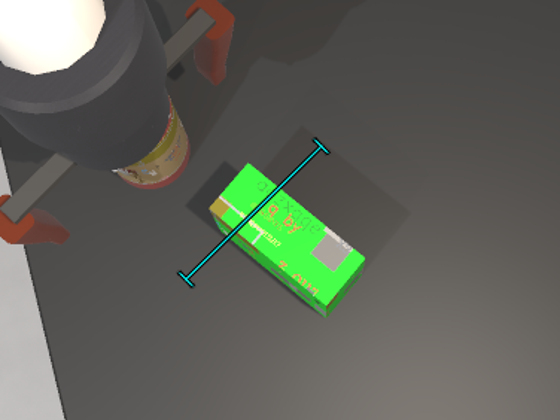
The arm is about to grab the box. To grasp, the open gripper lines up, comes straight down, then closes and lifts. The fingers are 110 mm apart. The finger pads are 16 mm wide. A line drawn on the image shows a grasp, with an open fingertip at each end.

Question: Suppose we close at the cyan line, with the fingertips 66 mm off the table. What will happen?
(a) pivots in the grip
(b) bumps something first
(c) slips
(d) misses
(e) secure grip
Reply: e
